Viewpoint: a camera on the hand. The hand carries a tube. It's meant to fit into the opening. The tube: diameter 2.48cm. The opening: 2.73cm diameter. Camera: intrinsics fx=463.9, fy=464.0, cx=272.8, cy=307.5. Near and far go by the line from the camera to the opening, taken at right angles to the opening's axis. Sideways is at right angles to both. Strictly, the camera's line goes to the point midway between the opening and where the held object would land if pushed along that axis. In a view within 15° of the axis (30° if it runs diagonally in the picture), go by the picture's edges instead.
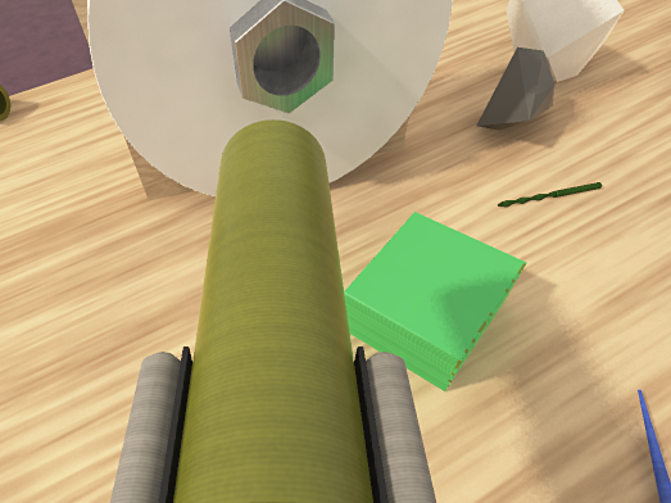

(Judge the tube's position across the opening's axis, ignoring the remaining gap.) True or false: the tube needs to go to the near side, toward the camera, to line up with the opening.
False
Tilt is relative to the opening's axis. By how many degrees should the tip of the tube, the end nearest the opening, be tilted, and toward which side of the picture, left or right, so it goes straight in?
10° to the left
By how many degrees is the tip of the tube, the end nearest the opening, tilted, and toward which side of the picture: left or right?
10° to the right
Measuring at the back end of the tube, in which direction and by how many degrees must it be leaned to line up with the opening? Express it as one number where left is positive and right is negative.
-10°
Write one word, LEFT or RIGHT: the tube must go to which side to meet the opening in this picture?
RIGHT
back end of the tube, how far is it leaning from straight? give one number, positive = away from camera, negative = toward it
-10°
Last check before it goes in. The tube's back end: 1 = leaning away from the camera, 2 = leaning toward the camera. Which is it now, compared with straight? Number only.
2
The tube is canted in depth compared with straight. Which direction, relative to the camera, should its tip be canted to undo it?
Toward the camera
